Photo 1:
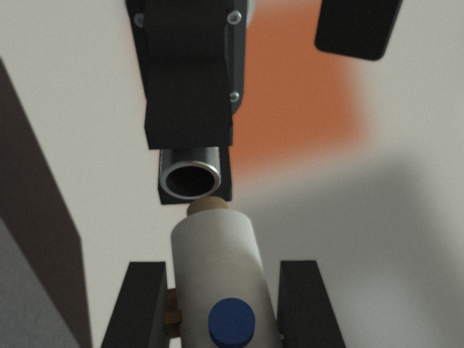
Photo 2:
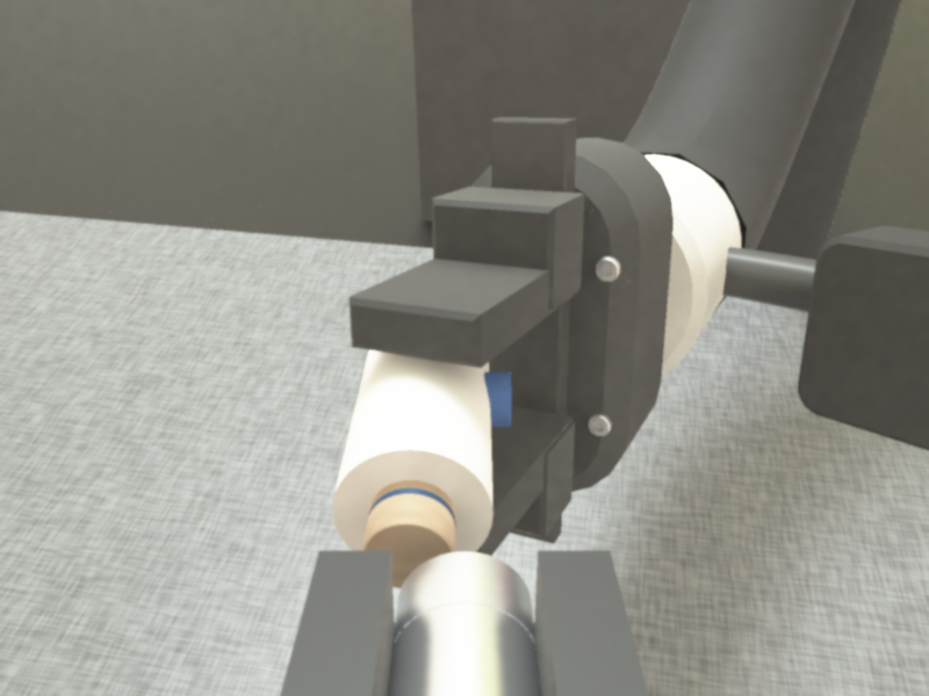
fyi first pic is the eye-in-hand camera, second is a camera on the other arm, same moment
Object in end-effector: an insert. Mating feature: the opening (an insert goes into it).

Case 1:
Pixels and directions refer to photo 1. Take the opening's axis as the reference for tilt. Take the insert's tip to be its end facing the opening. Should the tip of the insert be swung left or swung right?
It should be swung right.
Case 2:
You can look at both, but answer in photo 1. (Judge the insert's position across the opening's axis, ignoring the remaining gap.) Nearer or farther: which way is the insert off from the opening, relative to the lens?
Farther
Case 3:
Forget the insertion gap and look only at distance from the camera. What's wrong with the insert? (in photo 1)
Too far from the camera.
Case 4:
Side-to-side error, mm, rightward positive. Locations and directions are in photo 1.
4 mm
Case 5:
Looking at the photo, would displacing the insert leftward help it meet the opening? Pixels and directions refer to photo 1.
Yes
